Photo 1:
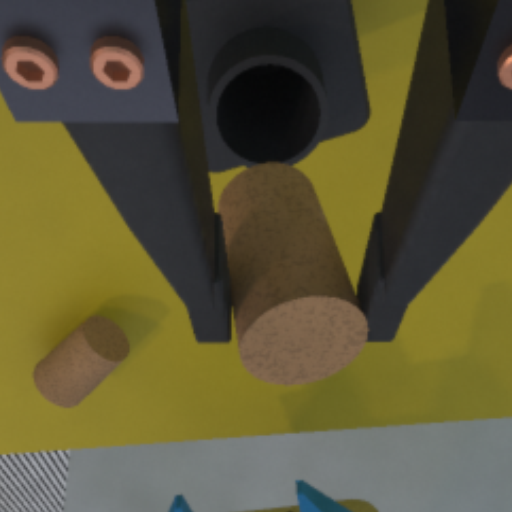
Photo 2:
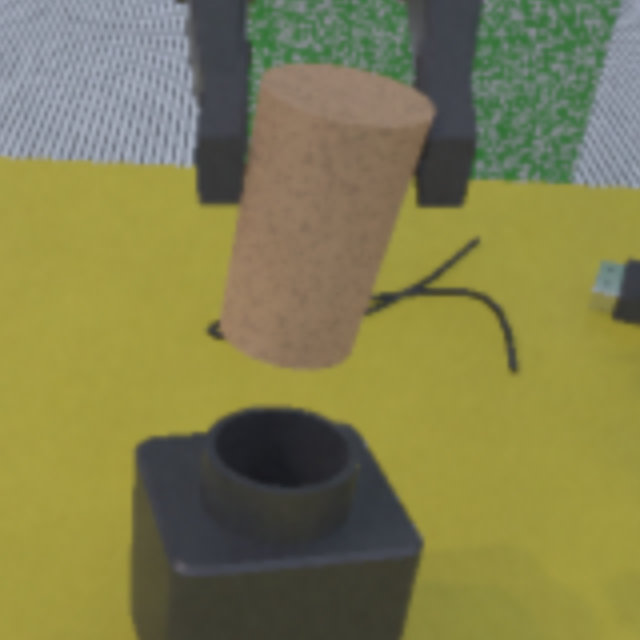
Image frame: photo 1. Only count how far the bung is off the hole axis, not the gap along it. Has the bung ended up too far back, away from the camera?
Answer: Yes
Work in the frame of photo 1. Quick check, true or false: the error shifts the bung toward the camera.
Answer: False
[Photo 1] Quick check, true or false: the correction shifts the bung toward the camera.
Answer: True
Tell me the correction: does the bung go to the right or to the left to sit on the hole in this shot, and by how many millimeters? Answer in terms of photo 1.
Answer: To the right, 2.6 millimeters
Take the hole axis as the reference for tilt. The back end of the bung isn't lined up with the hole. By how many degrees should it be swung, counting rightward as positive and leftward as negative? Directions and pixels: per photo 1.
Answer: -7°
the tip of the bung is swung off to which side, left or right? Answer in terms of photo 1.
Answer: left
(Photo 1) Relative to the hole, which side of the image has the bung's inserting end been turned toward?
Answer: Left
